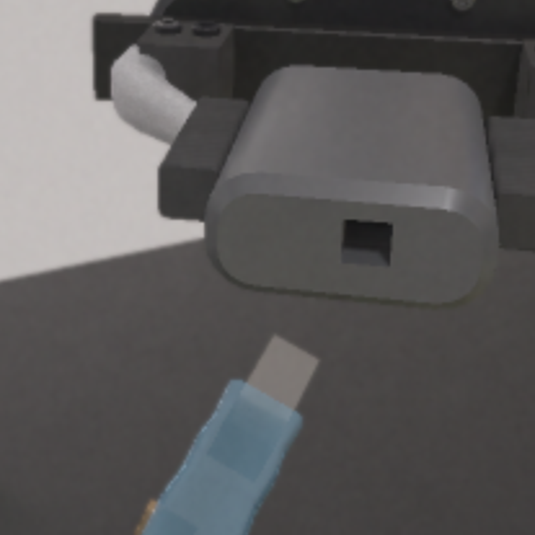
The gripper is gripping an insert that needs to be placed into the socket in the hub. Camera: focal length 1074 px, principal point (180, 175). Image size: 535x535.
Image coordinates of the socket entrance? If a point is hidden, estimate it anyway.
(366, 243)

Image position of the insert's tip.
(288, 363)

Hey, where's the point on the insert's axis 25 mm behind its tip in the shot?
(209, 507)

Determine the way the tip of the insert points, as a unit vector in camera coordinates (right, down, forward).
[0.40, -0.44, 0.81]

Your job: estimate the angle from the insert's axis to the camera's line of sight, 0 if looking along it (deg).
41°

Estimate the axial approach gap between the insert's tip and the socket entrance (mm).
26.8 mm

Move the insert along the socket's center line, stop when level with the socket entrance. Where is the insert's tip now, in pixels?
(309, 261)

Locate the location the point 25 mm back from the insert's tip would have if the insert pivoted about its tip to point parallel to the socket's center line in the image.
(259, 501)

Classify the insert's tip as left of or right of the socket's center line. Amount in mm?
Left, 7.3 mm

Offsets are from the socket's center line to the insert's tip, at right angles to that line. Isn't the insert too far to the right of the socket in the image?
No

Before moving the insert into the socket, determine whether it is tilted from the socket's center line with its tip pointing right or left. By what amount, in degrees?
Right, 11°

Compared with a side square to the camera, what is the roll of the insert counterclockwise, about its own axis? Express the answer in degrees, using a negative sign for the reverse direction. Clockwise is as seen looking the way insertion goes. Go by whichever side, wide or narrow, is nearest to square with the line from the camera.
0

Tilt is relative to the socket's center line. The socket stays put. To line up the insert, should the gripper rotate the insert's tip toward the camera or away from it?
Rotate the tip 6° away from the camera.

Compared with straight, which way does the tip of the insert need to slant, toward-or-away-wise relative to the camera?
Away from the camera

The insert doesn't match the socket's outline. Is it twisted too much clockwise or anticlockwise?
clockwise

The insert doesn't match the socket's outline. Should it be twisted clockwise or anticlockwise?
anticlockwise

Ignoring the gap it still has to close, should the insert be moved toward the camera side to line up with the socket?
Yes

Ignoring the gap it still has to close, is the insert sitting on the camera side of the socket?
No
